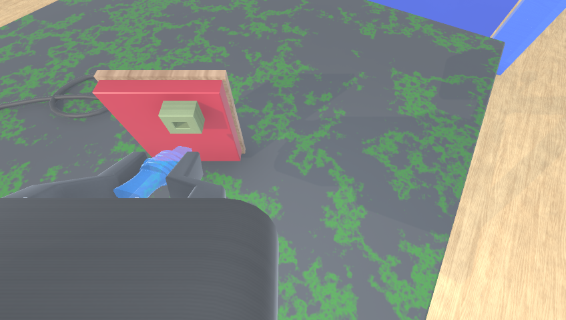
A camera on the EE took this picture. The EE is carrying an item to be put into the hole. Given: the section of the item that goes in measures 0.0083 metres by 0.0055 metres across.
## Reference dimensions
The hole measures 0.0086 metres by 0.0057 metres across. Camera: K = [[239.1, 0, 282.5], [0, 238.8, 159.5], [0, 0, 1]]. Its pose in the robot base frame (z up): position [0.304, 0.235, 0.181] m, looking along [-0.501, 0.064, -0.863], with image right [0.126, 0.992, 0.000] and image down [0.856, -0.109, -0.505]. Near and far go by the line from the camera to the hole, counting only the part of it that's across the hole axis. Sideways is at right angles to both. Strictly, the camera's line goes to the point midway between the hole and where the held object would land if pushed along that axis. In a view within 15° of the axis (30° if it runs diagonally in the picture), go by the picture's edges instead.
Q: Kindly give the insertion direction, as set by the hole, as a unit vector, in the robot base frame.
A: [-0.99, 0.13, 0.00]
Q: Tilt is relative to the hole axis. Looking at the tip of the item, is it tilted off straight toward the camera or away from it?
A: Away
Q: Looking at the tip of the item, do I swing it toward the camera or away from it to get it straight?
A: Toward
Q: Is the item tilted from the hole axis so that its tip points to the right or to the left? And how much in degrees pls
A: right, 26.6°
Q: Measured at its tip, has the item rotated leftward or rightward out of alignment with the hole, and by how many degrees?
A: Rightward, 26.6°
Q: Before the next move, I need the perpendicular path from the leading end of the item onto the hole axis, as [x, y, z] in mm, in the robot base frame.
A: [-0.6, -4.4, 4.6]
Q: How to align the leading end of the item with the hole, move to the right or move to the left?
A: left
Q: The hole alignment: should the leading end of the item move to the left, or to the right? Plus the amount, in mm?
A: left, 6.0 mm
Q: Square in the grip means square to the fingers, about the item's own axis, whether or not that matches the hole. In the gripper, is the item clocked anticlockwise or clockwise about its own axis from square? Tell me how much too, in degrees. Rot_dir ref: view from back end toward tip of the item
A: Can't tell exactly from this view: probably between 22.0° clockwise and 8.0° anticlockwise. I'd look again from closer, or from another side.
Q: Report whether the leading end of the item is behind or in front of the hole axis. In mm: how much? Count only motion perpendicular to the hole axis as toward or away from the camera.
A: behind, 2.1 mm
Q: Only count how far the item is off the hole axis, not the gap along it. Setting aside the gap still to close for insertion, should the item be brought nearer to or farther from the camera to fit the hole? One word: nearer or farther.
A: nearer
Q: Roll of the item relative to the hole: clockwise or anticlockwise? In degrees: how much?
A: Hard to tell from this view: somewhere between 17.0° clockwise and 12.0° anticlockwise. I'd look again from closer, or from another side.
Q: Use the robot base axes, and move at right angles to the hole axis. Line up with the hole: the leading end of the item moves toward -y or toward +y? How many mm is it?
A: -y, 4.4 mm
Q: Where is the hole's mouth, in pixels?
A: [181, 125]
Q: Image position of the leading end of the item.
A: [186, 151]
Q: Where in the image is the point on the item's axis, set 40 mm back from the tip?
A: [131, 194]
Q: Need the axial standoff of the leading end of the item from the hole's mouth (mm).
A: 15.0 mm
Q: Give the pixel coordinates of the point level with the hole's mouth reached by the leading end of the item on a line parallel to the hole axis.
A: [191, 130]
